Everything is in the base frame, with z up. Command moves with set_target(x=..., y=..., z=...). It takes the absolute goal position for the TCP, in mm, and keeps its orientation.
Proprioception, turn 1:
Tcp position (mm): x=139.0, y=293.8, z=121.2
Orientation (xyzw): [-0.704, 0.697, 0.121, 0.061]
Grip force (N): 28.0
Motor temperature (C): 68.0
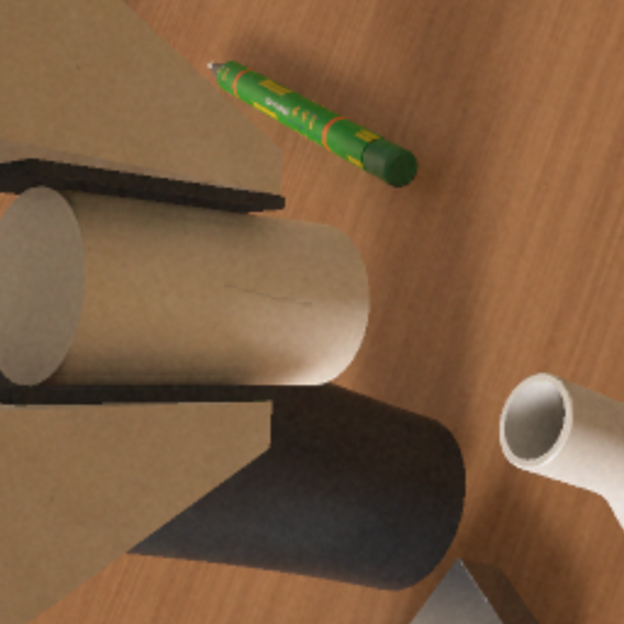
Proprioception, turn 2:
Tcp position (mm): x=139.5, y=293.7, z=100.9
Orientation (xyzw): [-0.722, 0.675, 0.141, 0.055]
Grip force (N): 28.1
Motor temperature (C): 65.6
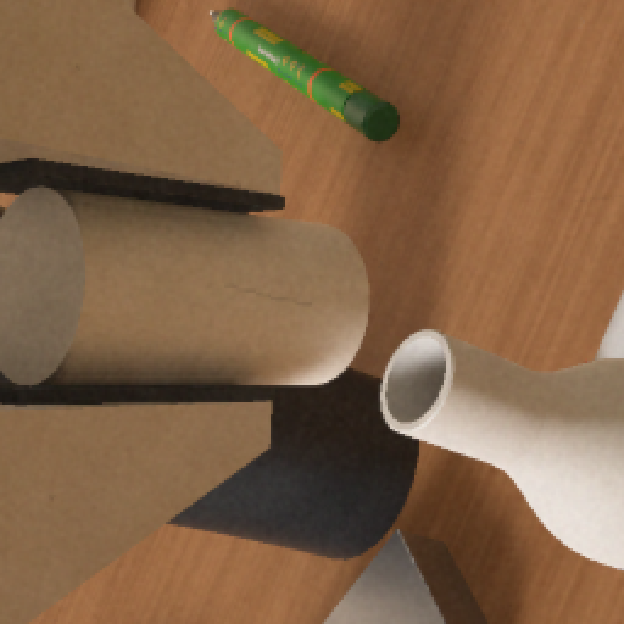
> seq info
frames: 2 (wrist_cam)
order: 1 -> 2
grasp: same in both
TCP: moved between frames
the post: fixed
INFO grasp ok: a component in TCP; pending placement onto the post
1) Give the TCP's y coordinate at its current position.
293.7 mm
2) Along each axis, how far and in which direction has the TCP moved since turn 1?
x=0.5, y=-0.1, z=-20.3
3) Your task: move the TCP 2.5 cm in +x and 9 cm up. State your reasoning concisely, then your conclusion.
Now at x=139.5, y=293.7, z=100.9
Move by x=25.0, y=0.0, z=90.0
x: 139.5 + 25.0 = 164.5
y: 293.7 + 0.0 = 293.7
z: 100.9 + 90.0 = 190.9
Final answer: set_target(x=164.5, y=293.7, z=190.9)
